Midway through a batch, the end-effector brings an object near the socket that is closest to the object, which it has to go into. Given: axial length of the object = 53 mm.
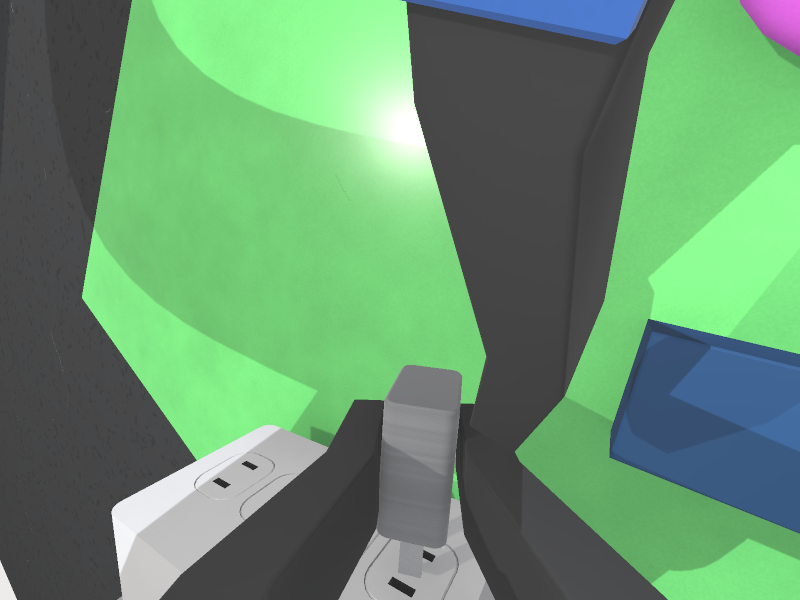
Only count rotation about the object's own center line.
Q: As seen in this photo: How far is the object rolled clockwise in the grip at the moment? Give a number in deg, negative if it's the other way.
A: +7

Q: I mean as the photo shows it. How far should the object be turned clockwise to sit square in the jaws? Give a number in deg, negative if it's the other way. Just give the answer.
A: -7

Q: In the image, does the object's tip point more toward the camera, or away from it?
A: Away

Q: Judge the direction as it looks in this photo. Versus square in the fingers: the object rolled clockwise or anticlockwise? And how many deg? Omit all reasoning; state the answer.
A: Clockwise, 7°
